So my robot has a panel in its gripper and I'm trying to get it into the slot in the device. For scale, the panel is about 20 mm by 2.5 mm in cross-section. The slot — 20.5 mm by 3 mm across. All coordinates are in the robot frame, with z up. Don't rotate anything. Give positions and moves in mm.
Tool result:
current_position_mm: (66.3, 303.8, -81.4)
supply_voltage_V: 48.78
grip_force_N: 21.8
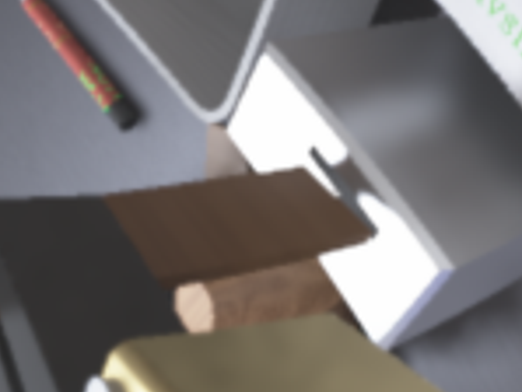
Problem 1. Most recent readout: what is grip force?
21.8 N

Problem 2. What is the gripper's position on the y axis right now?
303.8 mm

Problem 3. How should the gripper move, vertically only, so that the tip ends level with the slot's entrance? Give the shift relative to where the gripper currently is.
(0.0, 0.0, -3.3)
